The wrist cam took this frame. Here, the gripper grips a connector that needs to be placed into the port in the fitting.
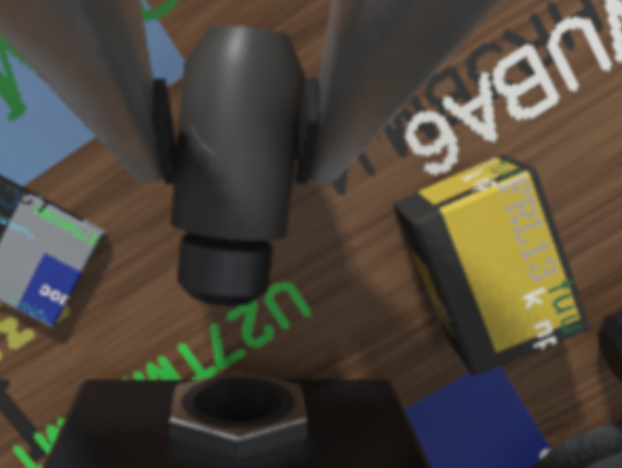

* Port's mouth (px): (238, 400)
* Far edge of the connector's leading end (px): (221, 289)
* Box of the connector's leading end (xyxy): [189, 288, 253, 306]
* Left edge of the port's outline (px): (194, 400)
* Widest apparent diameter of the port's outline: 88 px
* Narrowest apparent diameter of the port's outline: 40 px
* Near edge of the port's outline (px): (238, 421)
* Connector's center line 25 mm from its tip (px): (234, 172)
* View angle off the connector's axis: 75 deg
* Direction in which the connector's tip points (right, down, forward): [-0.10, 0.97, 0.21]
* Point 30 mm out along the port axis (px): (238, 266)
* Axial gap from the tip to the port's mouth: 24.5 mm
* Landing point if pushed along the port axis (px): (222, 407)

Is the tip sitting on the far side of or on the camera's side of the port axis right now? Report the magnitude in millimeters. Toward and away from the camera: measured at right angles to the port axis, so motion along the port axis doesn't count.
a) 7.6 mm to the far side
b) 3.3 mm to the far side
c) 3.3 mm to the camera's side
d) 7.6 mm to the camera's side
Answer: c

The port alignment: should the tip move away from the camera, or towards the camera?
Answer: Away

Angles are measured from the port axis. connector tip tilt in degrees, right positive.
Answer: -6

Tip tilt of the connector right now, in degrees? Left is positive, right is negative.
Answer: +6°

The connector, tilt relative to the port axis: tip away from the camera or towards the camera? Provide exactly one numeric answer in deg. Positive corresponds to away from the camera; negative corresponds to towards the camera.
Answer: -4

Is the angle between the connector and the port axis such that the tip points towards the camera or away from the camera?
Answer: Towards

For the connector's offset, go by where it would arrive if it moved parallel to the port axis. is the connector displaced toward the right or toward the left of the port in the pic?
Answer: toward the left

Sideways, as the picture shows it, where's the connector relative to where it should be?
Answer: Too far left

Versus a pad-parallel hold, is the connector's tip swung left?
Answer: Yes
